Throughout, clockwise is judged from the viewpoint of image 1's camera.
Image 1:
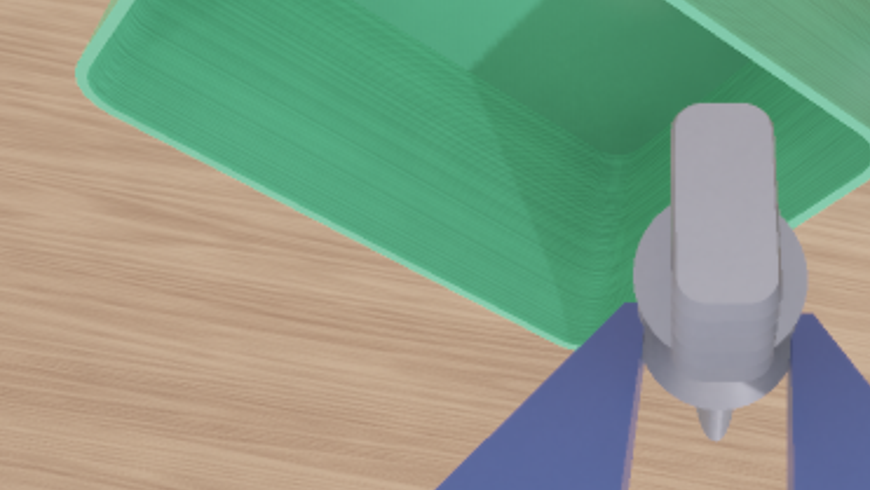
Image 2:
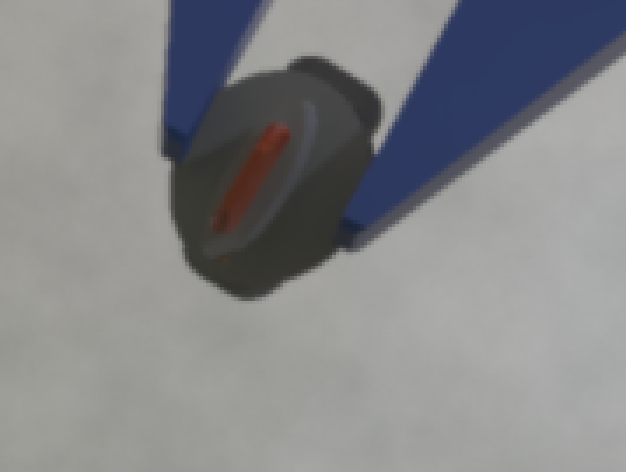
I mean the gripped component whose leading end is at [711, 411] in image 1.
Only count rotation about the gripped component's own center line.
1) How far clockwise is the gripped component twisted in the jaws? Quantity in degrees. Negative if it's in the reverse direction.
-4
